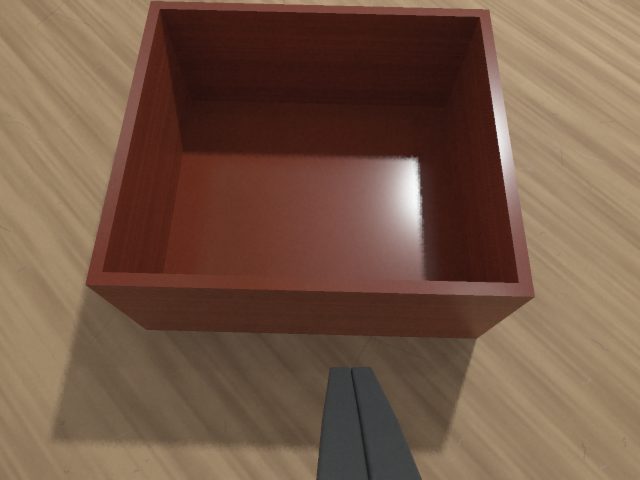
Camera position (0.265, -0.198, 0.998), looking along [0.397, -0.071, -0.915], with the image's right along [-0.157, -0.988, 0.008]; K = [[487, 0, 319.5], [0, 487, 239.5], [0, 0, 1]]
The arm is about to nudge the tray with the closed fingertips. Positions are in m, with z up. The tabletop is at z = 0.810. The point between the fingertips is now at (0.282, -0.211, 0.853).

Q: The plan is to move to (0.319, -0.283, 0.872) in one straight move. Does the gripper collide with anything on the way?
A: Yes.

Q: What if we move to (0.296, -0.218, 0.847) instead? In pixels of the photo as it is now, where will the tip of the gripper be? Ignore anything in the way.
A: (362, 335)
